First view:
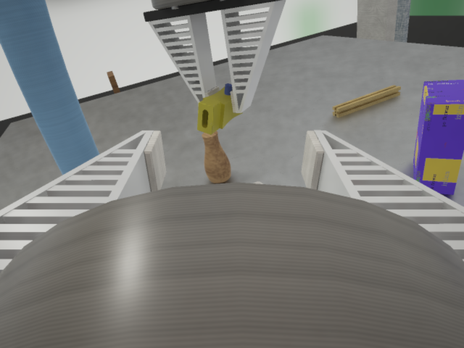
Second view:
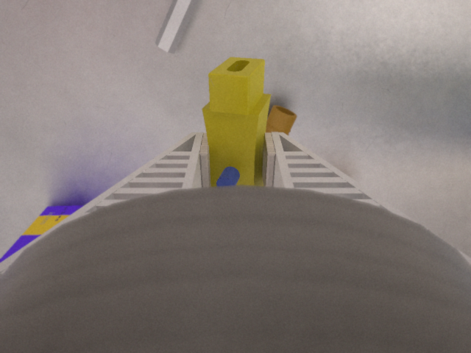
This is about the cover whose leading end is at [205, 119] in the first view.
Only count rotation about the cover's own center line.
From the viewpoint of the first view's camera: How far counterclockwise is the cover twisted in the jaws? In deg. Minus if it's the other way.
-16
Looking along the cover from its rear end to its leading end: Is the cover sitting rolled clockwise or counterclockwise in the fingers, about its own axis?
Counterclockwise
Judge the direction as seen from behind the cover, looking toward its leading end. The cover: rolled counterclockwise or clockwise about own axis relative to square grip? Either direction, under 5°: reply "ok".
Counterclockwise
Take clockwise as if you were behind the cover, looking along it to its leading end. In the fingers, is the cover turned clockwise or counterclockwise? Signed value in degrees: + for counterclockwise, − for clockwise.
16
